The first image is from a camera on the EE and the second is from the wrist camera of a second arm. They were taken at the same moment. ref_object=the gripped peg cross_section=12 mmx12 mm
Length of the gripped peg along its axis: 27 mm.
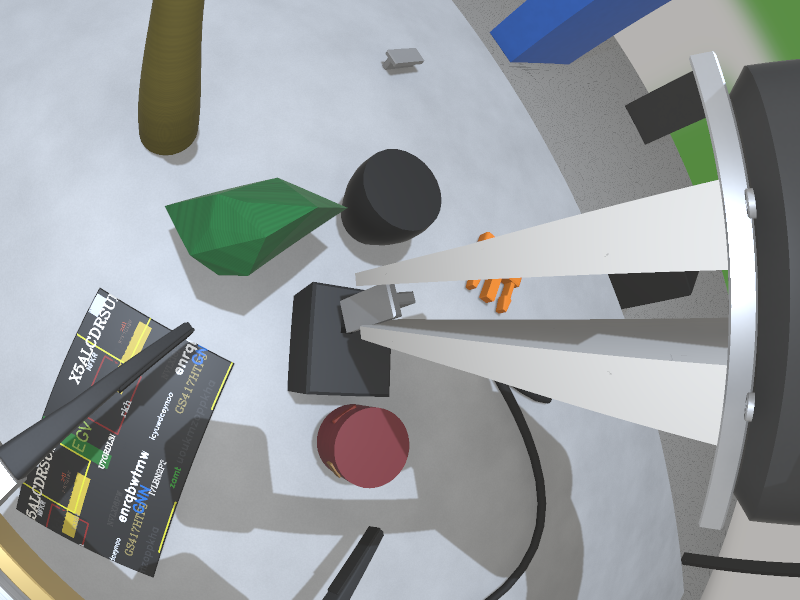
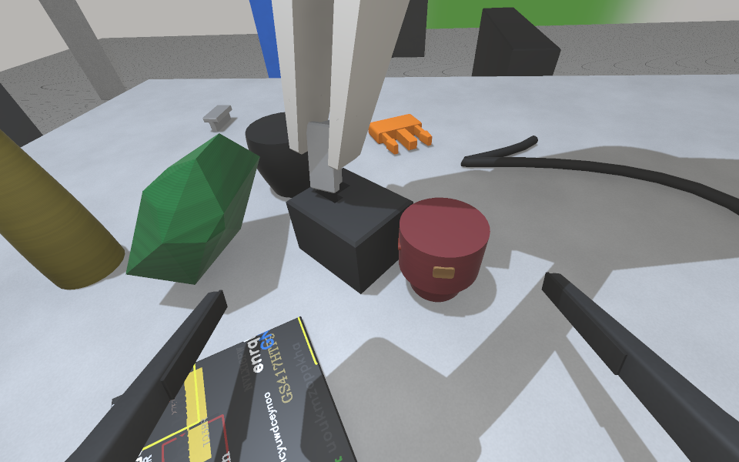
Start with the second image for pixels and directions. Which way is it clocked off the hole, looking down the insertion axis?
Counterclockwise
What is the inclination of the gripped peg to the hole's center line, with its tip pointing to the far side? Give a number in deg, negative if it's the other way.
-13.5
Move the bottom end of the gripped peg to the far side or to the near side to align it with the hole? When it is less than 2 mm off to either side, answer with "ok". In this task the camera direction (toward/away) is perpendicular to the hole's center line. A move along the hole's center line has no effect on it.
ok
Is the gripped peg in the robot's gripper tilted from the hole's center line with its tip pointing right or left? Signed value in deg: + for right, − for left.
-6.3
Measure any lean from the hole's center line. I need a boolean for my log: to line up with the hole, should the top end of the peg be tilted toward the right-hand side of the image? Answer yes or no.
no
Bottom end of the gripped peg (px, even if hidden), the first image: [354, 315]
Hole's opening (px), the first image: [357, 317]
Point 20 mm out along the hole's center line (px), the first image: [380, 309]
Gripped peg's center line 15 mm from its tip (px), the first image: [380, 306]
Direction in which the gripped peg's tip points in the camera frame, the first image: [-0.69, 0.25, 0.68]
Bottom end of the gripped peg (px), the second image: [330, 186]
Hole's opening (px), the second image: [335, 190]
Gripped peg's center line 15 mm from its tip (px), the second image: [329, 151]
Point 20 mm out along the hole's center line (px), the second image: [329, 148]
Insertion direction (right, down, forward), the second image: [0.05, 0.73, 0.69]
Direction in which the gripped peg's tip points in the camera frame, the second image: [-0.02, 0.87, 0.49]
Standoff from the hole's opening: 0.31 cm
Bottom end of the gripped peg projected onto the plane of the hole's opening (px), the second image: [331, 192]
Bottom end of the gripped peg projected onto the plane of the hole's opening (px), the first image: [351, 317]
